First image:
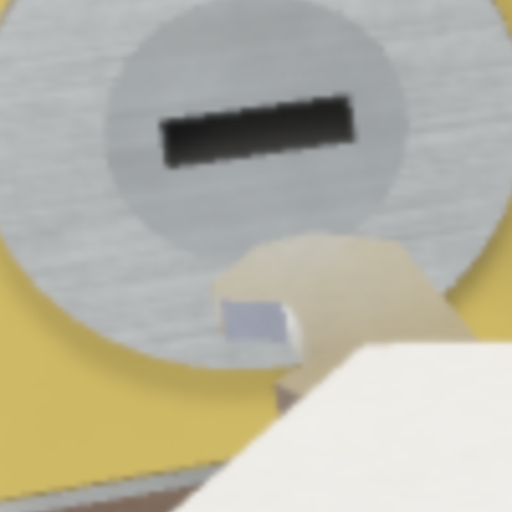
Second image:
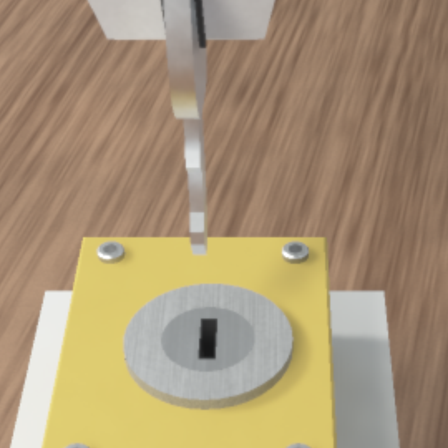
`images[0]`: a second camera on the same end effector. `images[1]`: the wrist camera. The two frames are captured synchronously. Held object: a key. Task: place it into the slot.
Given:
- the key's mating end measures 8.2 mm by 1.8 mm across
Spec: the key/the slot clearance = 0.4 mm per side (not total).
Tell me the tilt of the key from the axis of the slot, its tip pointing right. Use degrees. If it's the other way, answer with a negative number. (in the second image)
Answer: -1

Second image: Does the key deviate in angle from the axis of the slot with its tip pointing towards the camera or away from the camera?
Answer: towards

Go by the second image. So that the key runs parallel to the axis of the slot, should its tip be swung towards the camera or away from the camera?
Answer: away
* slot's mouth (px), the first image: (258, 130)
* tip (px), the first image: (288, 257)
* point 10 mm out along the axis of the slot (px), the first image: (274, 208)
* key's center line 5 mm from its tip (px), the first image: (319, 299)
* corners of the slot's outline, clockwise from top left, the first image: (158, 119), (350, 93), (356, 141), (165, 169)
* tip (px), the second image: (200, 250)
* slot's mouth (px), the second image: (208, 338)
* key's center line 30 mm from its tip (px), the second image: (187, 21)
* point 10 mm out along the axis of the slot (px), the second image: (204, 286)
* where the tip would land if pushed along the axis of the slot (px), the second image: (206, 337)
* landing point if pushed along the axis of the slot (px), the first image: (262, 126)
